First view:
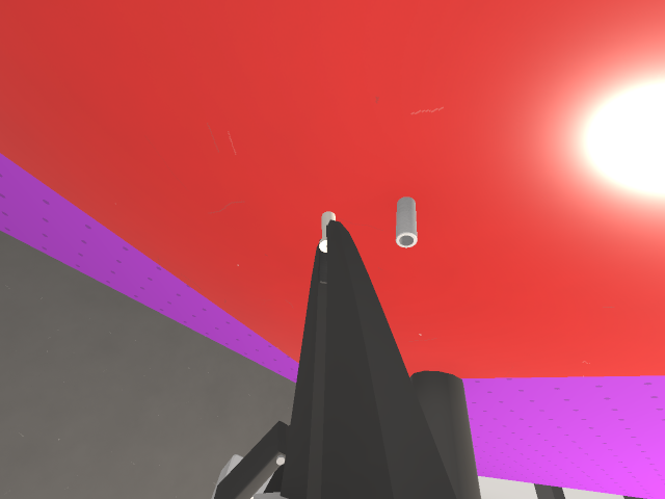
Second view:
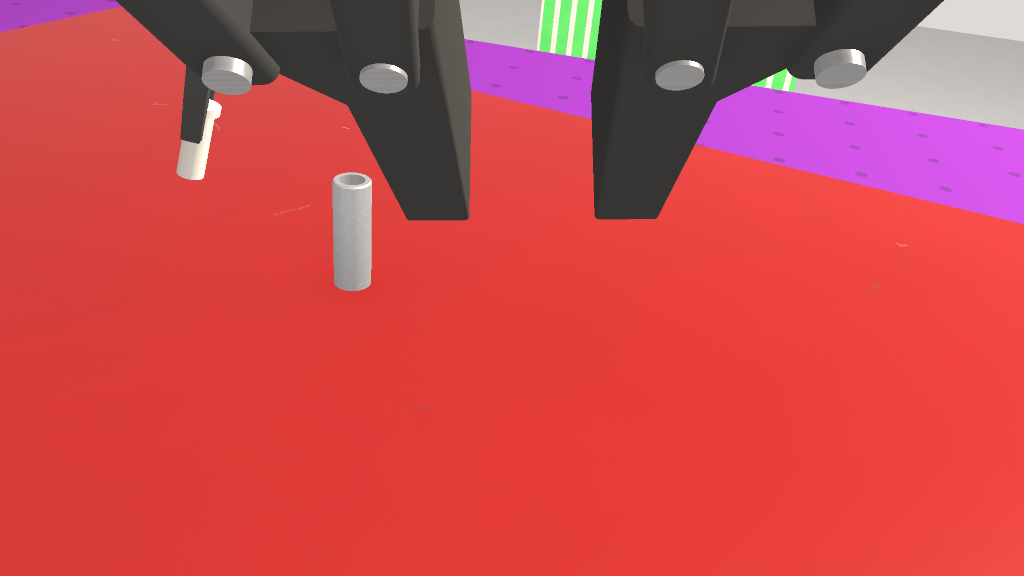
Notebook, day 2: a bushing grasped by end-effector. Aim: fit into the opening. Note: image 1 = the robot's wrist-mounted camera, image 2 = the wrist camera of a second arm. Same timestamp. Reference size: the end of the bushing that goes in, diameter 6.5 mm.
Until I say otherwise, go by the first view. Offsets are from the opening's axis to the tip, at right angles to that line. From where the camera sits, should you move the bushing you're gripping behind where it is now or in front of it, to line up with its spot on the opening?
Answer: Behind

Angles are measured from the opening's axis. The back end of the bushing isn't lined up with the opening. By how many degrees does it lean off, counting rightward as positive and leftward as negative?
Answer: +13°

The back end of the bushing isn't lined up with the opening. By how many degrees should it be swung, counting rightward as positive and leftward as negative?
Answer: -13°

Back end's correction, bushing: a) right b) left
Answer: b

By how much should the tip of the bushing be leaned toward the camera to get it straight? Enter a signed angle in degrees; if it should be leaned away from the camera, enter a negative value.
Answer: -4°

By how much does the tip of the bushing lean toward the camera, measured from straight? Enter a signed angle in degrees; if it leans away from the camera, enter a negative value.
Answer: 4°

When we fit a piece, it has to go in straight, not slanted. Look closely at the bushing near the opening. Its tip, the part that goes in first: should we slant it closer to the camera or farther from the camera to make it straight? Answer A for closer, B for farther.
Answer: B

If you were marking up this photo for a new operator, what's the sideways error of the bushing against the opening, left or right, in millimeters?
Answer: Left, 38.7 mm
